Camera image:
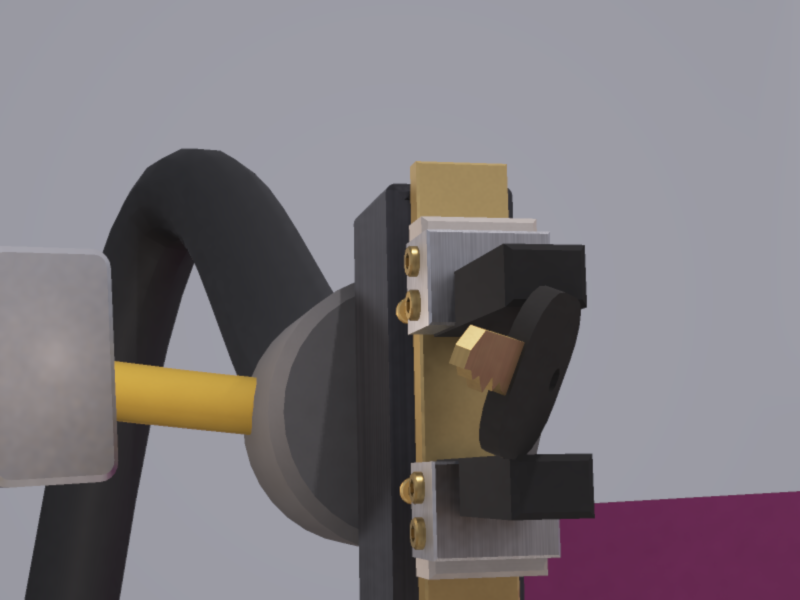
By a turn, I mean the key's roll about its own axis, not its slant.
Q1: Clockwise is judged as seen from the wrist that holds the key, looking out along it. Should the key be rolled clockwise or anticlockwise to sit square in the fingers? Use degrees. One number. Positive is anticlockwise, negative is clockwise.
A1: -22.4
